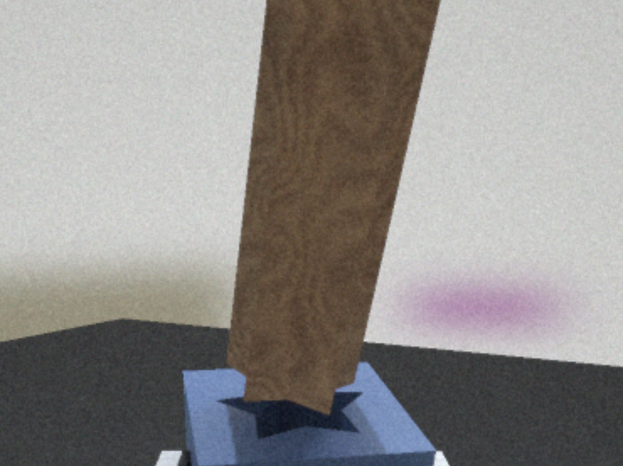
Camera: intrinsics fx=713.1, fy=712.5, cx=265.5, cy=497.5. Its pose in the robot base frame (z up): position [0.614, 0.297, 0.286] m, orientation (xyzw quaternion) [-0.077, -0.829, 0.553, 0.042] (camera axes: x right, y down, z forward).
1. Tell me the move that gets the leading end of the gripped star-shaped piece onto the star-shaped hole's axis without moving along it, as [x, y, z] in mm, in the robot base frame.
[-0.8, 3.3, -0.5]
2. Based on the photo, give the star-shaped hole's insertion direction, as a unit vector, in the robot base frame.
[0.00, -0.16, -0.99]
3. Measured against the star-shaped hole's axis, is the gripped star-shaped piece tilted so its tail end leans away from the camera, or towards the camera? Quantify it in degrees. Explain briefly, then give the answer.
If it were straight, the gripped star-shaped piece would be seen about 68° from end-on
It's seen about 65° from end-on
Its tail end leans 68 - 65 = 3° towards the camera, so its tip points away from the camera
Answer: 3° towards
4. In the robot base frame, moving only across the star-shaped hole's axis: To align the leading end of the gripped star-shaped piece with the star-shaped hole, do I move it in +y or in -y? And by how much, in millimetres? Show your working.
Move right ≈ 1.5 mm, along [-0.98, 0.22, -0.03]
Move away from the camera ≈ -3.1 mm, along [-0.22, -0.96, 0.15]
y: 1.5 × 0.22 + -3.1 × -0.96 = 3.3 mm
Answer: 3.3 mm +y
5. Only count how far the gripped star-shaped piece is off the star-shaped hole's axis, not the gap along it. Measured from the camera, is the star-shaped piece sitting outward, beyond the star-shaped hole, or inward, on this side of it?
Outward
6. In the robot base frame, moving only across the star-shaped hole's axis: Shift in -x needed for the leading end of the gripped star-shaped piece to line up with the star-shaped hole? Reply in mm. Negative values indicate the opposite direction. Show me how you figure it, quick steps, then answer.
Move right ≈ 1.5 mm, along [-0.98, 0.22, -0.03]
Move away from the camera ≈ -3.1 mm, along [-0.22, -0.96, 0.15]
x: 1.5 × -0.98 + -3.1 × -0.22 = -0.8 mm
Answer: 0.8
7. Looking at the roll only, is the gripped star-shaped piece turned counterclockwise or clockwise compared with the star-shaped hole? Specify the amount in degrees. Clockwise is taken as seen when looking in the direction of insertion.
13° clockwise
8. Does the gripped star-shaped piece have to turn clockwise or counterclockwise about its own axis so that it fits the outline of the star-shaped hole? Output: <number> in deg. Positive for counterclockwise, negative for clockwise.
13
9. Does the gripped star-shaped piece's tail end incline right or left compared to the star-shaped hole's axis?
Right
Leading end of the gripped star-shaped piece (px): (289, 382)
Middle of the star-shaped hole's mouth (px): (295, 406)
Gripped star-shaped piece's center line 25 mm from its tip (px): (309, 263)
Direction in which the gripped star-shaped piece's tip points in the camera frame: [-0.13, 0.81, 0.57]
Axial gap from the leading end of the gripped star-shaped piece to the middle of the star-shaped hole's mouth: 4.2 mm
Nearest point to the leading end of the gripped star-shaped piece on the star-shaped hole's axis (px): (296, 388)
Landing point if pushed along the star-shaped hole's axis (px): (288, 400)
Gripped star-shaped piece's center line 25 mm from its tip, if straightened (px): (293, 260)
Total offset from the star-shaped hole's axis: 3.4 mm
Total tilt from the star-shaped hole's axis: 8°
